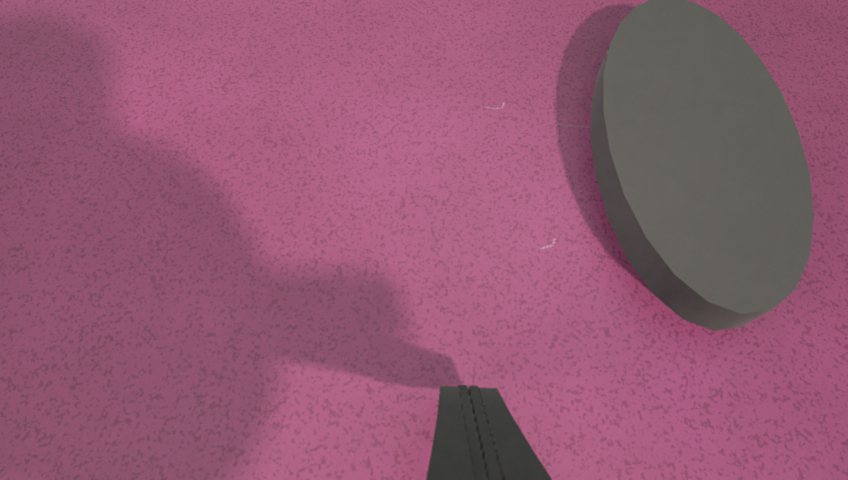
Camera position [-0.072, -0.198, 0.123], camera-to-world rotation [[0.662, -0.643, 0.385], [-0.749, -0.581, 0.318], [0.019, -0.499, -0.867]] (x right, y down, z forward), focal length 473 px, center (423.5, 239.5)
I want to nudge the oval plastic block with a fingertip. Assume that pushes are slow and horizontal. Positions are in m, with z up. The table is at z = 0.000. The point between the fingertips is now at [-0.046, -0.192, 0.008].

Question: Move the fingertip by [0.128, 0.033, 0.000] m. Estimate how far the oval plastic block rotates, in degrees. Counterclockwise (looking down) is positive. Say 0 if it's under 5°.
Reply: -11

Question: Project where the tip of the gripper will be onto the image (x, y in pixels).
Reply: [617, 61]

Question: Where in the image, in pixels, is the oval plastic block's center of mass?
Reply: [689, 134]

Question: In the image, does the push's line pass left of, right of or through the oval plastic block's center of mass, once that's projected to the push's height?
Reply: Left of it

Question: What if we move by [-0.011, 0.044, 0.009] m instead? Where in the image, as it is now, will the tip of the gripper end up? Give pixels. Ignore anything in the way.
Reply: [299, 296]

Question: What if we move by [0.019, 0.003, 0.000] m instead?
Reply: [506, 329]
